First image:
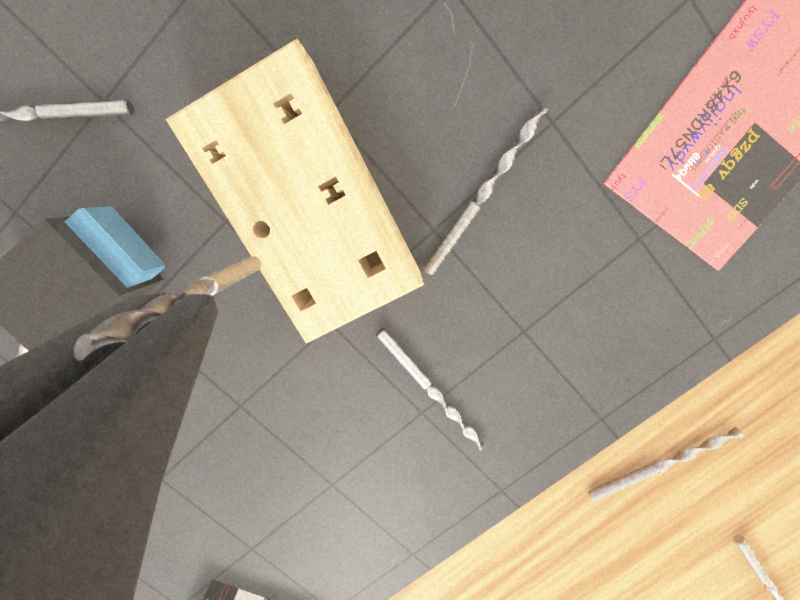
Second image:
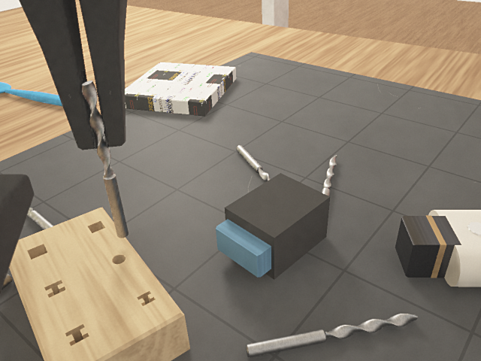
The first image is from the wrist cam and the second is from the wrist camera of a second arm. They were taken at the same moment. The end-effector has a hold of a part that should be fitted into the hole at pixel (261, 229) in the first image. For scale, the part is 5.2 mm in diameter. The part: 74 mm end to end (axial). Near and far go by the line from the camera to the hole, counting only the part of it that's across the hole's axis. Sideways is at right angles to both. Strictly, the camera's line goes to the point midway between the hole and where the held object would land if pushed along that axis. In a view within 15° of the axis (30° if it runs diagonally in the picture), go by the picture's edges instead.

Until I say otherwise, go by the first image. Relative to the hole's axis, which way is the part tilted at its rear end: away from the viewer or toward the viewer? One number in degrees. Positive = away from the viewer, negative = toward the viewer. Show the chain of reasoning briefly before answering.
If it were straight, the part would be seen about 23° from end-on
It's seen about 23° from end-on
Its rear end leans 23 - 23 = 0°
Final answer: 0
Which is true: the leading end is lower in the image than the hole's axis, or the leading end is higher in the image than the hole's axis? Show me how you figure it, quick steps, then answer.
Leading end at (254, 263), hole at (261, 229)
Gap along the axis ≈ 4.4 mm
Pushed straight in, it lands at (258, 261)
Its miss has a component of 28.5 px toward the bottom of the picture
Scale that way ≈ 2.95 px/mm
Offset = 28.5 / 2.95 = 9.7 mm
Final answer: lower
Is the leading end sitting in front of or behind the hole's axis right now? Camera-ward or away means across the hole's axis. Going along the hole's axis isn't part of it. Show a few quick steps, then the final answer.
The first image: leading end at (254, 263), hole at (261, 229)
The second image: leading end at (123, 235), hole at (118, 259)
Let g be the gap along the axis, d the offset away from the first image's camera, and s the offset downward in the first image
s ≈ 9.6 mm
In the first image it looks 6.0 mm out along the axis: 0.34 g + 0.93 d - 0.09 s = 6.0
In the second image it looks 10.1 mm out along the axis: 0.75 g + 0.08 d + 0.66 s = 10.1
Solving: g = 4.4 mm, d = 5.8 mm
Final answer: behind
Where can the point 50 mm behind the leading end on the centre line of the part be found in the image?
(170, 304)
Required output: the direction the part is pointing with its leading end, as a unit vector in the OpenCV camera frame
[0.01, -0.27, 0.96]
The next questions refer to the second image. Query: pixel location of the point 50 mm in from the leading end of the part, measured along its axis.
(100, 140)
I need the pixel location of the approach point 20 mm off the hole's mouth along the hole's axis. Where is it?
(109, 224)
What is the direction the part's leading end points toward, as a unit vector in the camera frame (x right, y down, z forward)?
[0.03, 0.83, 0.56]
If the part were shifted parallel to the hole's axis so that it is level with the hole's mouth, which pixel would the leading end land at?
(124, 242)
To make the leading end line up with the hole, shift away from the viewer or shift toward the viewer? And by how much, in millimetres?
toward, 10.3 mm
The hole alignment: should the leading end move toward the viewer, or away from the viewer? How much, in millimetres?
toward, 10.3 mm
